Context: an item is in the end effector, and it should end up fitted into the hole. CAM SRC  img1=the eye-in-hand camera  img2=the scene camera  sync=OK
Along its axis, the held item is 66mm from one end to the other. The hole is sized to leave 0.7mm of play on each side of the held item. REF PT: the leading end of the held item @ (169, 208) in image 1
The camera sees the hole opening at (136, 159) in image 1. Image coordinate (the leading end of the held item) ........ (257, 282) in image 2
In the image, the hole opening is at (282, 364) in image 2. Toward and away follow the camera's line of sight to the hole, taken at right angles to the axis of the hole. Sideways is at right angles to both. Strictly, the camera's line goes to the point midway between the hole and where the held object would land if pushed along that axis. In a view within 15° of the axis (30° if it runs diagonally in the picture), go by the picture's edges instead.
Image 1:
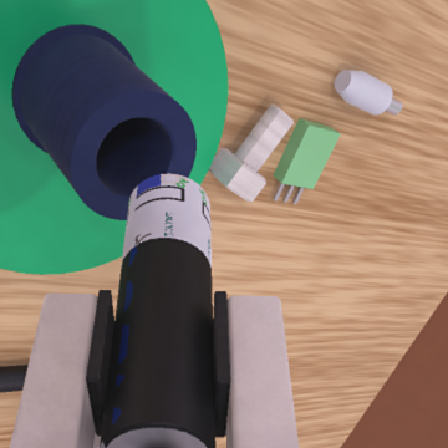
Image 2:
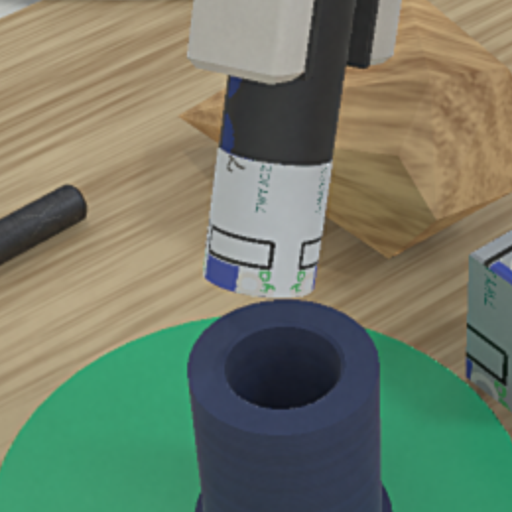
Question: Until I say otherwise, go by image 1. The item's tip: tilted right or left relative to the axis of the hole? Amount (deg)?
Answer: 25° right

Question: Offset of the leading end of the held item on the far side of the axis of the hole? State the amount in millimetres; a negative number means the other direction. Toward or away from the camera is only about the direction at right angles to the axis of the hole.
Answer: 3

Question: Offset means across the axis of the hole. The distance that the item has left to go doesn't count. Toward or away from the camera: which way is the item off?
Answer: Away from the camera
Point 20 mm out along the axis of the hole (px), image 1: (173, 200)
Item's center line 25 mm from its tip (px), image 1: (166, 284)
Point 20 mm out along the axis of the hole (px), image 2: (276, 275)
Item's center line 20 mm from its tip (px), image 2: (274, 163)
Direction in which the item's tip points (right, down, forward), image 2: [-0.11, 0.96, 0.25]
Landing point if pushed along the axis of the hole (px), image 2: (263, 358)
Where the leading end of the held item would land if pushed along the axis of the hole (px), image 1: (138, 172)

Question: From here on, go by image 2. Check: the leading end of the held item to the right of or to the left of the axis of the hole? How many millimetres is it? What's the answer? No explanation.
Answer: 3 mm left

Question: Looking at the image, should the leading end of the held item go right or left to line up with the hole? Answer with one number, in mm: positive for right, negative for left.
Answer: 3
